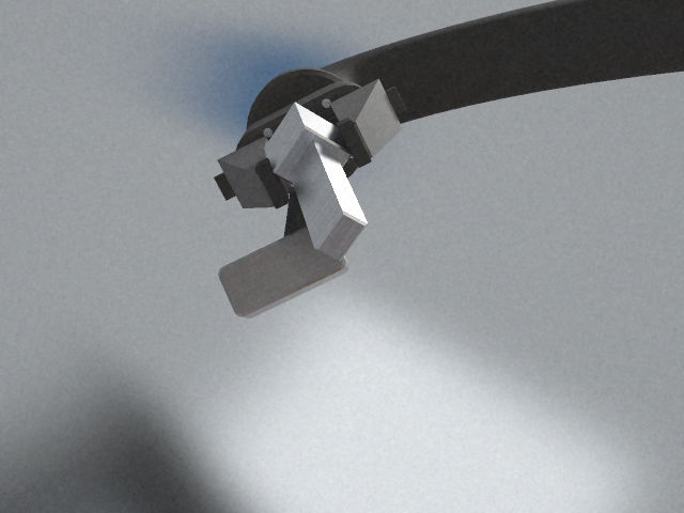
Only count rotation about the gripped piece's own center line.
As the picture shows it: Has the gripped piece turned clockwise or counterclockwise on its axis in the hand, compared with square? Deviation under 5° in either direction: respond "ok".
counterclockwise
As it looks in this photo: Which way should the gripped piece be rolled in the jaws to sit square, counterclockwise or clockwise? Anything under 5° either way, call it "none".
clockwise
